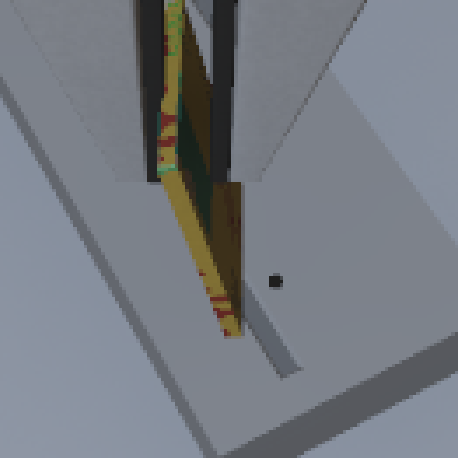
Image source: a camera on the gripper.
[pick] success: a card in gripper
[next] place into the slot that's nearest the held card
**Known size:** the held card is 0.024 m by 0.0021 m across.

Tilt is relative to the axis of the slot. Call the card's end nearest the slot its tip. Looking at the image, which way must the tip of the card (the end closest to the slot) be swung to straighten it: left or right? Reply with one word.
left
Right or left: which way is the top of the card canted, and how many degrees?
Left, 9 degrees
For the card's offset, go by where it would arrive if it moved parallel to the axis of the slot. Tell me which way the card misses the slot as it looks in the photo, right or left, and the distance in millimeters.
Left, 1.1 millimeters
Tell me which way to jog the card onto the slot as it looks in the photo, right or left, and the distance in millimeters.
Right, 1.1 millimeters
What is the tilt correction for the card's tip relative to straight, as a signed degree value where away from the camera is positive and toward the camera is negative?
+9°
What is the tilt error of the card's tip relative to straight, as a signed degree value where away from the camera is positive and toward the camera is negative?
-9°
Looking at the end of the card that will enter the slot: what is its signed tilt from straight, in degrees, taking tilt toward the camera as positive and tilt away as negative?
9°
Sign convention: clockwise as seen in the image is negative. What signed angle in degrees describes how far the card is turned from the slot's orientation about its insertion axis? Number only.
-28
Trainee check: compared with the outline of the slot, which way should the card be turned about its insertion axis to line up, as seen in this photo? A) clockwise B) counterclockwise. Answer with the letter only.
B
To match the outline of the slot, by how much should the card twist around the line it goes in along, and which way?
Anticlockwise, 28°.
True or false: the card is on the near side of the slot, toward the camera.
False
